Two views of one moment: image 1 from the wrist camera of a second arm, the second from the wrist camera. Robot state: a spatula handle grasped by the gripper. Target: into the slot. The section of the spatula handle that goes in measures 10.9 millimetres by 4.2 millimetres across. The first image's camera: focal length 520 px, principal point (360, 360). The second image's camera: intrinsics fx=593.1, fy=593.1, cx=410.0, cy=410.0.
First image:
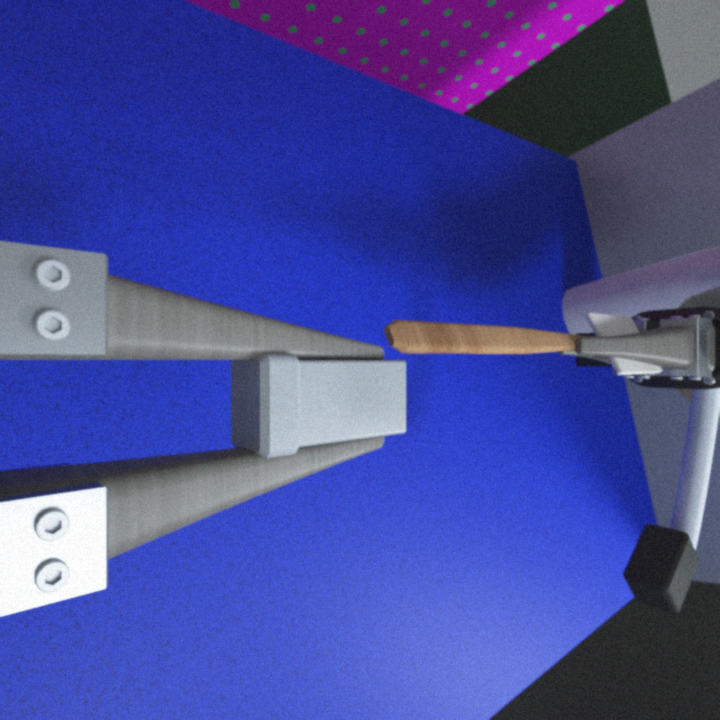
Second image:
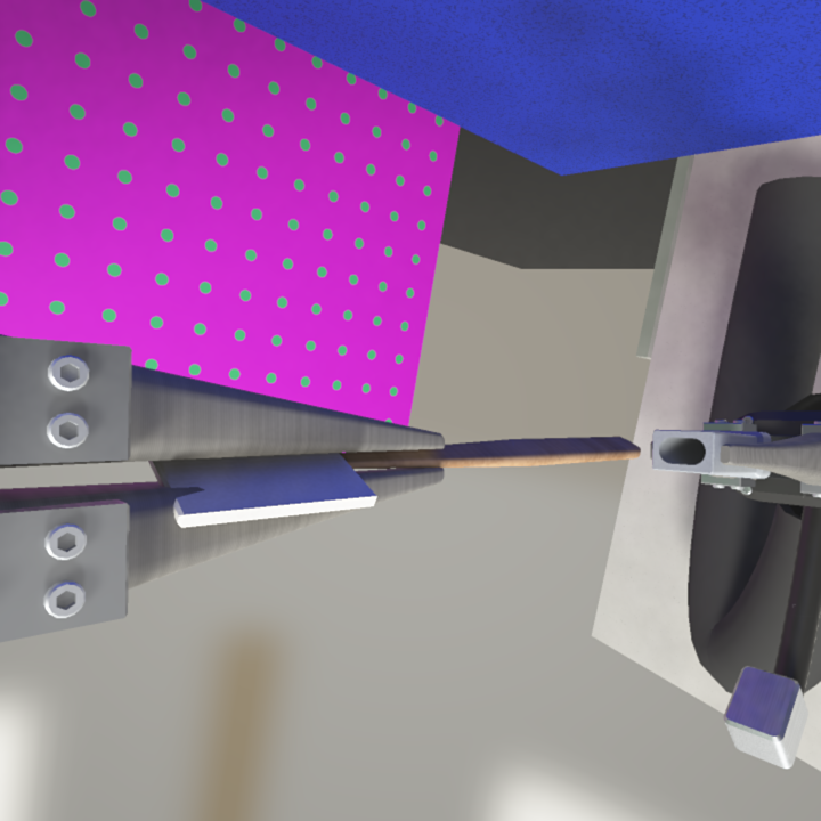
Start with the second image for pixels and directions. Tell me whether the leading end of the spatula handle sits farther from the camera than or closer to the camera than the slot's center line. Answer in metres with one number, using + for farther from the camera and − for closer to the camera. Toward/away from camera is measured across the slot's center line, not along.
0.017

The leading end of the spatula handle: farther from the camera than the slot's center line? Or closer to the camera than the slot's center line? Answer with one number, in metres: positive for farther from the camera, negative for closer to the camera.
0.017

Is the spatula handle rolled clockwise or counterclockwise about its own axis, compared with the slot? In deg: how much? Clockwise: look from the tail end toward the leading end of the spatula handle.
29 deg clockwise

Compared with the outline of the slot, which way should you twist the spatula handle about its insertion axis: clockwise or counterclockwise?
Twist it counterclockwise.

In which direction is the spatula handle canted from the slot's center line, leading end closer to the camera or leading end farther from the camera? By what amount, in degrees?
0 deg

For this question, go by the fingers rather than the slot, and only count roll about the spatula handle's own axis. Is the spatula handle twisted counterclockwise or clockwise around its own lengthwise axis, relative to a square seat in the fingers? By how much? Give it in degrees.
29 deg clockwise
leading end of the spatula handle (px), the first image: (389, 336)
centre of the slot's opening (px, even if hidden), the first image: (389, 395)
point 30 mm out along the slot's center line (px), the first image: (455, 391)
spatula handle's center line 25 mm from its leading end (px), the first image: (447, 337)
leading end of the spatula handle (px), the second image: (632, 447)
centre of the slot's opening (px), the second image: (681, 451)
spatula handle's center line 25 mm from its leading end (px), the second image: (593, 448)
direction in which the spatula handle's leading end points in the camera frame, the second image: [0.76, 0.01, 0.64]
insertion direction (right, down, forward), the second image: [0.76, 0.07, 0.65]
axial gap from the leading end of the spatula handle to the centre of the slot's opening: 0.000 m
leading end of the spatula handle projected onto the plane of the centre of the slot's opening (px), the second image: (633, 447)
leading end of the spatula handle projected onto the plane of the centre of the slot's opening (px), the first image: (388, 335)
